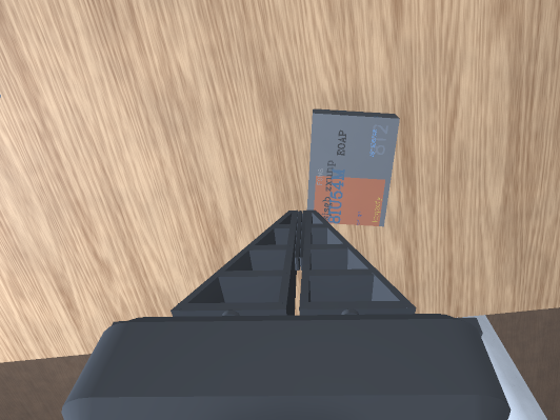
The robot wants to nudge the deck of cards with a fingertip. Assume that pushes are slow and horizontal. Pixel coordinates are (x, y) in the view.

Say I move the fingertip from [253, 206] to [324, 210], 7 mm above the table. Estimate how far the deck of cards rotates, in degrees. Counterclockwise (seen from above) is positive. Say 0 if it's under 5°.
21
